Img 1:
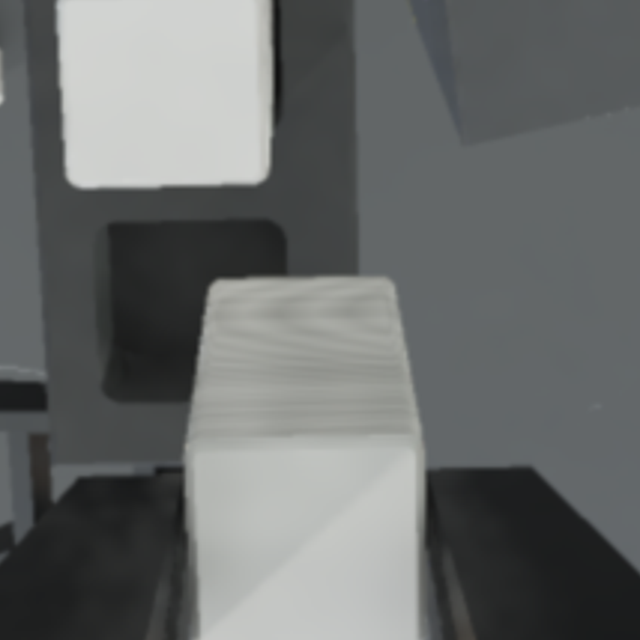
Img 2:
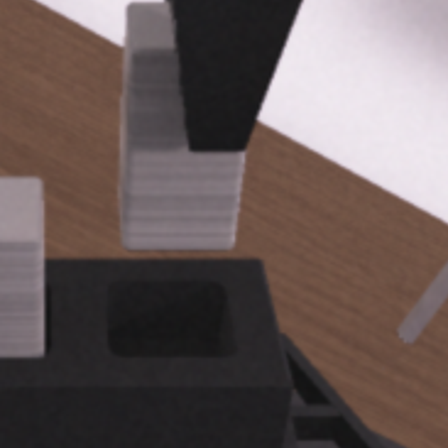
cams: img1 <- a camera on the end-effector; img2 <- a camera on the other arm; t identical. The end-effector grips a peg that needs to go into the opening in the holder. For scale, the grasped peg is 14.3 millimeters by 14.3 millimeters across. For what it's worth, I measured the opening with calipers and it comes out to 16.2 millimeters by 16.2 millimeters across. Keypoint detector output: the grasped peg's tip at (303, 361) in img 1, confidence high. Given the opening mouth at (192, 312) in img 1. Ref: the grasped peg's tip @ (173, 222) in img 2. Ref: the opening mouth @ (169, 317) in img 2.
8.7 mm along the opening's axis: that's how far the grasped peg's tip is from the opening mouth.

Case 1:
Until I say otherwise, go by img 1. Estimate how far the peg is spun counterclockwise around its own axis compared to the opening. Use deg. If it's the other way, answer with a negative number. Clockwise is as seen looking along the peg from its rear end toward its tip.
0

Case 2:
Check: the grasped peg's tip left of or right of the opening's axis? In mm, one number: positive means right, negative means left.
9

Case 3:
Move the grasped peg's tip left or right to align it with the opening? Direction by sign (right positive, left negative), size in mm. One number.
-9
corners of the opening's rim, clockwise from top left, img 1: (90, 222), (286, 218), (291, 400), (100, 404)
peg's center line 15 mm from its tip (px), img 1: (305, 453)
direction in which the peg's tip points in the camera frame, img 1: [0.02, -0.19, 0.98]
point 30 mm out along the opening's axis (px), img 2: (186, 107)
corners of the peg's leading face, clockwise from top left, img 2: (121, 195), (218, 195), (229, 250), (126, 250)
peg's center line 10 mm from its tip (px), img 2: (179, 155)
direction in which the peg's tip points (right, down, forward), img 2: [0.00, 0.76, 0.65]
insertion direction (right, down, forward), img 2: [0.00, 0.76, 0.65]
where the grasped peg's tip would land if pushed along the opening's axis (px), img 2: (169, 275)
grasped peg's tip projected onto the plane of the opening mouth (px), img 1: (302, 318)
